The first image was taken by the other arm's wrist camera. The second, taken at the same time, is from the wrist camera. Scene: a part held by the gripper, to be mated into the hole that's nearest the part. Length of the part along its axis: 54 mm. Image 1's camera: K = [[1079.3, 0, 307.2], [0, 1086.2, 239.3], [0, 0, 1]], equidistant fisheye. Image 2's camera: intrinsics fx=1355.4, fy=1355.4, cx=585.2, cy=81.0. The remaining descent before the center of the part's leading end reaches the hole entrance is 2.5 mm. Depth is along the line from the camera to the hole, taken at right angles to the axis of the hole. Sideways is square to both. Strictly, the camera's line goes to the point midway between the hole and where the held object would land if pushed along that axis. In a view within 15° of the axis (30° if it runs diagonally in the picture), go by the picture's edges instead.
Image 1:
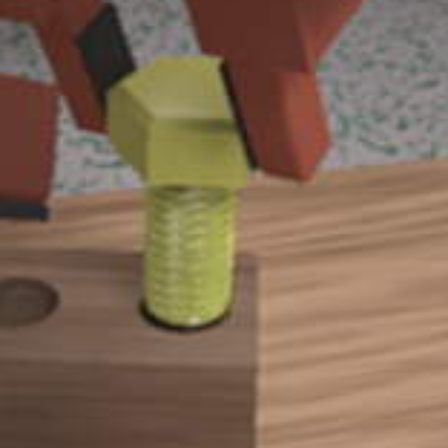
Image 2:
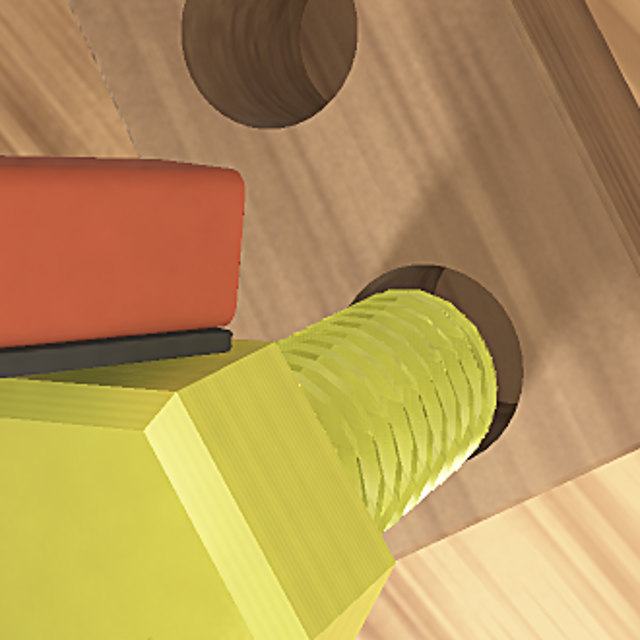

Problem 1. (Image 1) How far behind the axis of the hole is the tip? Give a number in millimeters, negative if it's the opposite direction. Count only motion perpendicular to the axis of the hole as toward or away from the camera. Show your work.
Image 1: tip at [186, 299], hole at [184, 307]
Image 2: tip at [413, 379], hole at [427, 365]
Let g be the gap along the axis, d the offset away from image 1's camera, and s the offset to the right in image 1
s ≈ 0.6 mm
In image 1 it looks 1.6 mm out along the axis: 0.84 g + 0.55 d = 1.6
In image 2 it looks 1.9 mm out along the axis: 0.42 g - 0.91 d - 0.02 s = 1.9
Solving: g = 2.5 mm, d = -0.9 mm
Answer: -0.9
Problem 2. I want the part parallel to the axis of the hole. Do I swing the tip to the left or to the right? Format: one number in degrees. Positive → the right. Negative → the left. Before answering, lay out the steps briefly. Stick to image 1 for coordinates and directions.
Tip at [186, 299]
50 mm back along its center line: [195, 105]
If it were straight, that would be at [186, 95]
The difference has a component of 9.5 px to the right
At about 4.85 px/mm, that's 9.5 / 4.85 = 2.0 mm
Its rear end leans asin(2.0 / 50) = 2° that way, so its tip points to the left
Answer: +2
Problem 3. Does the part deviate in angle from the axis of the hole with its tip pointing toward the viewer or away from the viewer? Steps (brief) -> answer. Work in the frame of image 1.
If it were straight, the part would be seen about 57° from end-on
It's seen about 52° from end-on
Its rear end leans 57 - 52 = 5° toward the viewer, so its tip points away from the viewer
Answer: Away
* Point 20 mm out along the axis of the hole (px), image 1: [183, 231]
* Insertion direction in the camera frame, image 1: [-0.05, 0.87, 0.49]
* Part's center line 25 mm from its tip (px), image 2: [287, 464]
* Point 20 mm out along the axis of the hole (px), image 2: [344, 411]
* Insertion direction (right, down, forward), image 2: [0.26, -0.01, 0.96]
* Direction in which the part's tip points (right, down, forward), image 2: [0.32, -0.09, 0.94]
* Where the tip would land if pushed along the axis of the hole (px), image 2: [422, 374]
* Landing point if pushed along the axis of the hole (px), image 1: [186, 309]
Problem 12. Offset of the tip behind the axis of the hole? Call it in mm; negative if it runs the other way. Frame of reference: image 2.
+0.9
